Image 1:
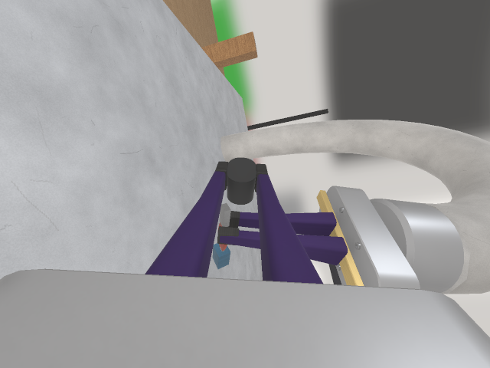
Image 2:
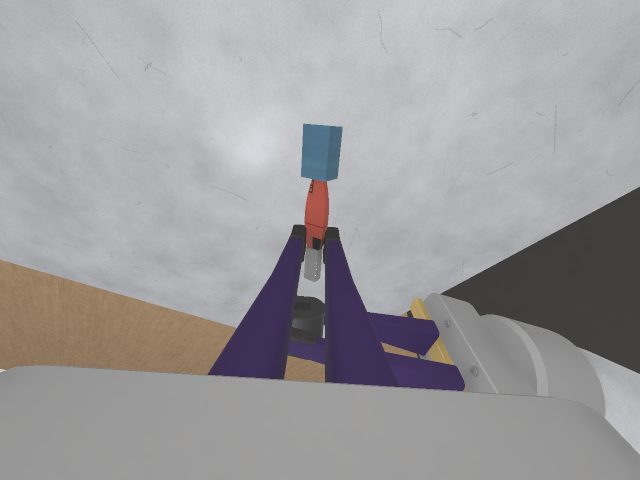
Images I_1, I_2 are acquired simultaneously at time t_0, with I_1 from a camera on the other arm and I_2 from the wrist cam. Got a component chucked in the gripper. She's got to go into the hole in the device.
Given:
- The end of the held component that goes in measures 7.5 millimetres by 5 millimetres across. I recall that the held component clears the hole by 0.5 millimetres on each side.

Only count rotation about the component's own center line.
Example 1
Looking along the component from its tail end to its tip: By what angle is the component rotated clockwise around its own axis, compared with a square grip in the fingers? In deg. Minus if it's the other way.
+31

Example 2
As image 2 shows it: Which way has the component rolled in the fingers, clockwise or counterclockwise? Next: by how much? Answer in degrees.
Clockwise, 31°
